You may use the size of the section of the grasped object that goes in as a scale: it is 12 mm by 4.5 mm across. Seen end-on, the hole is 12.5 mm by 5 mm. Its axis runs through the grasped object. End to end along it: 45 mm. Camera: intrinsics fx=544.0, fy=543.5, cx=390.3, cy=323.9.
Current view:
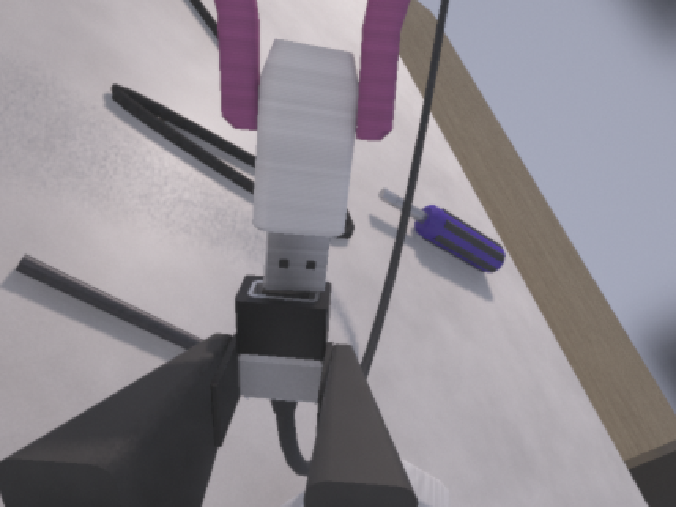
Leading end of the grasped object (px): (293, 287)
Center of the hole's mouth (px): (285, 291)
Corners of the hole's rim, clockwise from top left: (256, 282), (317, 287), (314, 300), (251, 294)
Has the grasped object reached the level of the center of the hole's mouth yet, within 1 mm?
Yes
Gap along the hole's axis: 0.9 mm
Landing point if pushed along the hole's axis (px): (293, 291)
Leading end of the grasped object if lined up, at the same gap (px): (285, 287)
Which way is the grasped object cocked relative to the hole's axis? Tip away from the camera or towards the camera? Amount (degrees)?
11 deg towards
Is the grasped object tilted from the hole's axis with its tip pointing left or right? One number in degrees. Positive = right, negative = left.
-4
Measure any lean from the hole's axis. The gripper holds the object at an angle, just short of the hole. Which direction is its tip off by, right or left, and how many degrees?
Left, 4 degrees
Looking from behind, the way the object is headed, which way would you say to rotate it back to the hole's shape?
Clockwise.
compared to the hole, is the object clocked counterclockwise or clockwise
counterclockwise
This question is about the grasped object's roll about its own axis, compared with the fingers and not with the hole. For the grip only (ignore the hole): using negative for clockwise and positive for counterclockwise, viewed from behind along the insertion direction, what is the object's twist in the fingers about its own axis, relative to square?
15°
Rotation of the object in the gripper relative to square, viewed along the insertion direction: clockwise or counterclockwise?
Counterclockwise
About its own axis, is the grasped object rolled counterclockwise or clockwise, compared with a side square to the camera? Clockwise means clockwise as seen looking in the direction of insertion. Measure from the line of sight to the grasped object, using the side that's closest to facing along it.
Counterclockwise
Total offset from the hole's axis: 1.7 mm
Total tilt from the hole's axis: 11 deg
